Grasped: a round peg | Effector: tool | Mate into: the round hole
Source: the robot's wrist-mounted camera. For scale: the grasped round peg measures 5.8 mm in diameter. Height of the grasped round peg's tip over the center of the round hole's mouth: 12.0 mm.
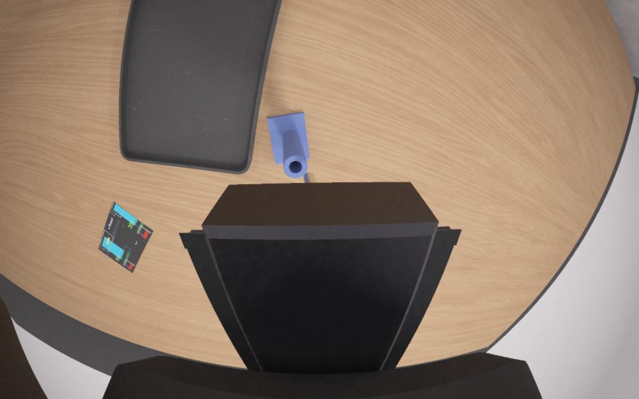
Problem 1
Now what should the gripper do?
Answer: Shift the round peg 5.7 mm left and 2.1 mm toward the camera. Then push it straight in.
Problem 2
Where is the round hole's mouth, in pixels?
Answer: (295, 167)
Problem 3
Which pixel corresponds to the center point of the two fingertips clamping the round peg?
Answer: (320, 241)
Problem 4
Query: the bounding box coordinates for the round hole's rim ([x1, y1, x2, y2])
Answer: [288, 160, 302, 173]
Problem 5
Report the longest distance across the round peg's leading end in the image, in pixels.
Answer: 12 px
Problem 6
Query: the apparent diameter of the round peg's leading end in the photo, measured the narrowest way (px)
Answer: 11 px
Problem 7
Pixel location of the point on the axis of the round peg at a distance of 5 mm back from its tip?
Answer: (310, 181)
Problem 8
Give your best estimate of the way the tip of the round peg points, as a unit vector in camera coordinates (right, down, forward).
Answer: [-0.13, -0.48, 0.87]
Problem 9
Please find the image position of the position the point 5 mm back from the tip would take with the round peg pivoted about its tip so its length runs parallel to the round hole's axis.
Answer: (310, 181)
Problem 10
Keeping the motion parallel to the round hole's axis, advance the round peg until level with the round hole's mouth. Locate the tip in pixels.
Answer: (306, 168)
